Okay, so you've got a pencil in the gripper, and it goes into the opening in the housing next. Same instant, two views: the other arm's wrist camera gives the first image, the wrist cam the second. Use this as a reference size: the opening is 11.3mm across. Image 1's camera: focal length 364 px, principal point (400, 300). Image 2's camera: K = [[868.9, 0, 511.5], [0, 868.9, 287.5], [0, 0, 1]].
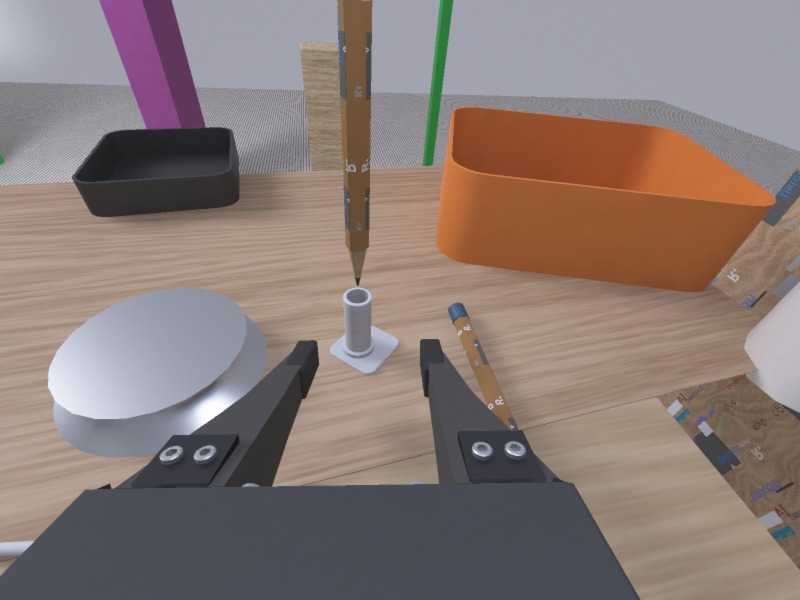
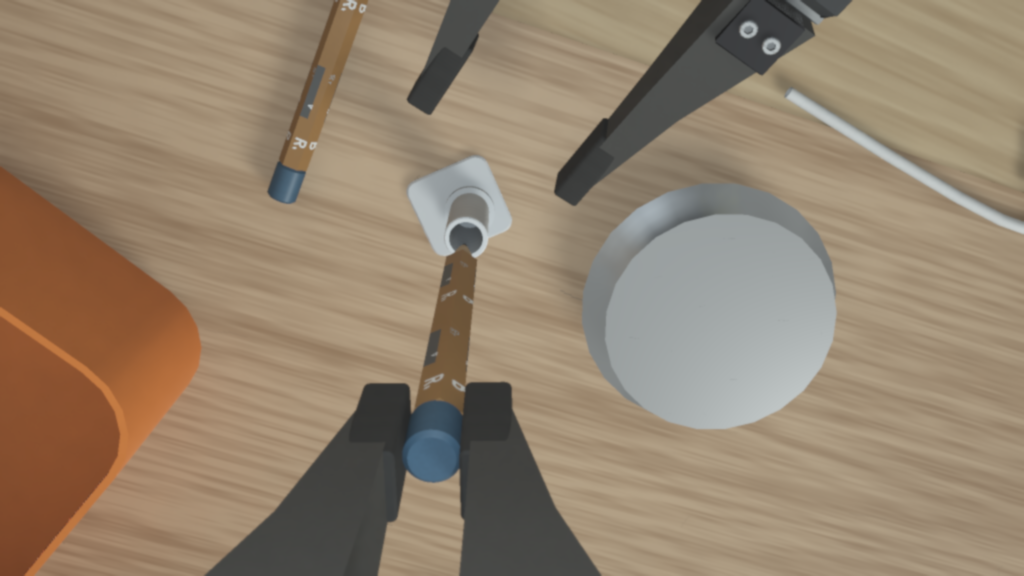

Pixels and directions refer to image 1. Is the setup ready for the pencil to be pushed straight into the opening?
Yes. It's lined up and straight, so push it straight in.
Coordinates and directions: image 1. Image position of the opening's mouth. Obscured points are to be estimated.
(357, 296)
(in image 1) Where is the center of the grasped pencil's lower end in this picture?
(357, 285)
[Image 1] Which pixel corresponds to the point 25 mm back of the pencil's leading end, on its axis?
(357, 242)
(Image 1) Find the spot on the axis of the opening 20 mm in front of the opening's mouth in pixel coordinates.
(357, 264)
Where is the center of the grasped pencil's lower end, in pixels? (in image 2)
(464, 244)
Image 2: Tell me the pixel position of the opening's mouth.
(465, 238)
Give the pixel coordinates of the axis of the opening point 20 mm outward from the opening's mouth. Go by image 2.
(463, 256)
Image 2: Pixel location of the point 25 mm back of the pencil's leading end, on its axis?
(460, 268)
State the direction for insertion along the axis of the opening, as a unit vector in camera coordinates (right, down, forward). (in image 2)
[-0.01, -0.33, 0.95]
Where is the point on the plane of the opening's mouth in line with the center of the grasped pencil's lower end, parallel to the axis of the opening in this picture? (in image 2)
(465, 238)
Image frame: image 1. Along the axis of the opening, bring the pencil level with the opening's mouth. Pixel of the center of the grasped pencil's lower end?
(357, 295)
